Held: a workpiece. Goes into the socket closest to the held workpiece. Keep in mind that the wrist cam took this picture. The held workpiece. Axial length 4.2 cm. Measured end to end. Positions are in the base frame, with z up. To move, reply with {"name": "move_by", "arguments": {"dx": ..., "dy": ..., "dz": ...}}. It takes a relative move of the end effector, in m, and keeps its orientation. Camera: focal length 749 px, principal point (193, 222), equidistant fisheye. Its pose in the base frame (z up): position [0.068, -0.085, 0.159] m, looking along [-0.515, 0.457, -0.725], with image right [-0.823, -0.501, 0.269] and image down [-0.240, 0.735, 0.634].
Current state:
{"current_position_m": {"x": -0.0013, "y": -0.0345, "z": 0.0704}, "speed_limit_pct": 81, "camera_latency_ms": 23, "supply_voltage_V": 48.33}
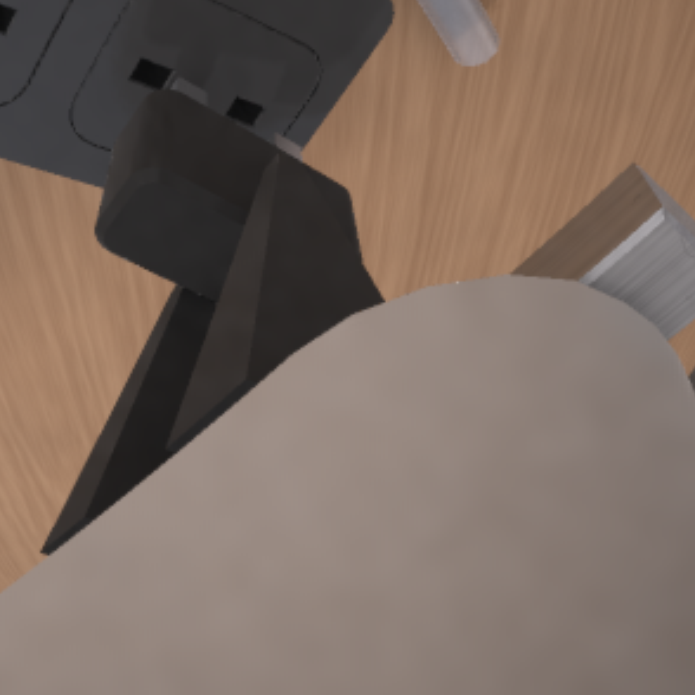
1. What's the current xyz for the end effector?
{"x": -0.0013, "y": -0.0345, "z": 0.0704}
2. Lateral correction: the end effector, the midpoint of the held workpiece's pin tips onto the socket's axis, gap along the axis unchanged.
{"name": "move_by", "arguments": {"dx": 0.0071, "dy": -0.0003, "dz": 0.0000}}
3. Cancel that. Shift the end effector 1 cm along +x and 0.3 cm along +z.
{"name": "move_by", "arguments": {"dx": 0.0100, "dy": 0.0000, "dz": 0.0030}}
